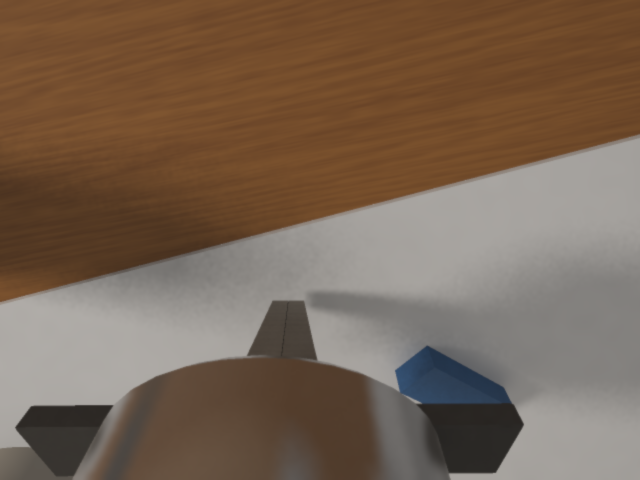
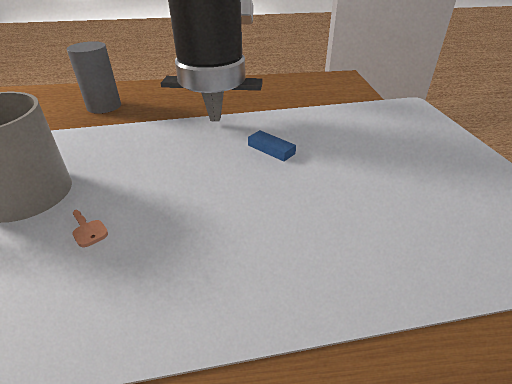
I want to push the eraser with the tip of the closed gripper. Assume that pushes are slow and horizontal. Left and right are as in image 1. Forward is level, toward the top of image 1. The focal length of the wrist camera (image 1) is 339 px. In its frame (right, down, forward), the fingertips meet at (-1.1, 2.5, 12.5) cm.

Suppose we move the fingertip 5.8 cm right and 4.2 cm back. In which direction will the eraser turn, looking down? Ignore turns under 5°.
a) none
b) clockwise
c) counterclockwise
a

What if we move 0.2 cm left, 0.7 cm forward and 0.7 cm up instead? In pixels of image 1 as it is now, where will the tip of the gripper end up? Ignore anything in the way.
(281, 307)
